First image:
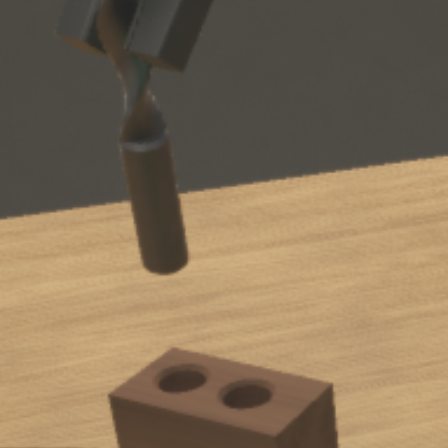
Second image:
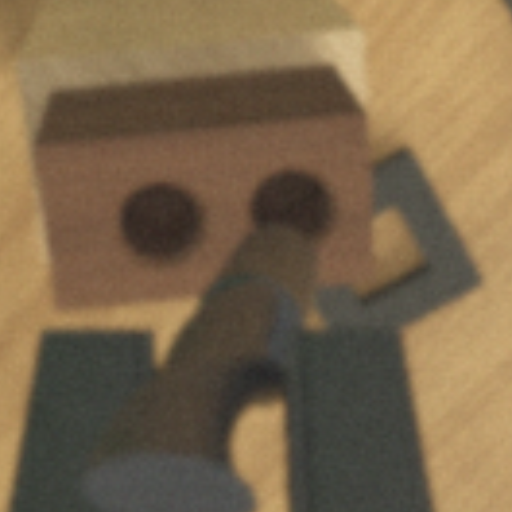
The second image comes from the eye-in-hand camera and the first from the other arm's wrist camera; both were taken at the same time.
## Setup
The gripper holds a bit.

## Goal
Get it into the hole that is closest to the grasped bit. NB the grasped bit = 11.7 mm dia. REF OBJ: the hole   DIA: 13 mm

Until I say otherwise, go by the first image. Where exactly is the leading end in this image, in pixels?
[166, 263]

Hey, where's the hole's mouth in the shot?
[181, 378]

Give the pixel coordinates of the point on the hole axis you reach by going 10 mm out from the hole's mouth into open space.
[176, 346]

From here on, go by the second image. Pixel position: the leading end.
[276, 267]

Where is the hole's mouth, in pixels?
[290, 210]

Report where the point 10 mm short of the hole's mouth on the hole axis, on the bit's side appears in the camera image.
[297, 230]

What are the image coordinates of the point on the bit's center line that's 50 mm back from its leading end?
[233, 359]

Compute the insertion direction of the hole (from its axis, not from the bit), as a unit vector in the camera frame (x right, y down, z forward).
[-0.05, -0.31, 0.95]

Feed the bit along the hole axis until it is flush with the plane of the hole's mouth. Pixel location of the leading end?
[254, 184]

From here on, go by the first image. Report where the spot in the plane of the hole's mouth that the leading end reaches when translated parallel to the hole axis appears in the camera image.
[186, 390]

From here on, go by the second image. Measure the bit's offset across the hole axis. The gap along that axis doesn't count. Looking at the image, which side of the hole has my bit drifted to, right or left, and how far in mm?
Left, 4.3 mm

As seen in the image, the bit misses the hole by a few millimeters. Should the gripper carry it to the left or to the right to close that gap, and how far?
To the right, 4.3 mm

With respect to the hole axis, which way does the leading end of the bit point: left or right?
right

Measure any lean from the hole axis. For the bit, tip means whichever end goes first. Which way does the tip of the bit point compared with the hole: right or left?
Right

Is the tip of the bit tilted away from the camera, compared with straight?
Yes

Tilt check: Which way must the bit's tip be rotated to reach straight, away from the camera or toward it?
The tip must be rotated 13° toward the camera.

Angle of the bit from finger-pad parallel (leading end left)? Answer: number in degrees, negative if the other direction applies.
-7

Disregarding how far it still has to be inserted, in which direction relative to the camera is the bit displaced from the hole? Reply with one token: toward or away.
toward

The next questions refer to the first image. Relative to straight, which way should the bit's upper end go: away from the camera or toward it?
Its upper end should go away from the camera.
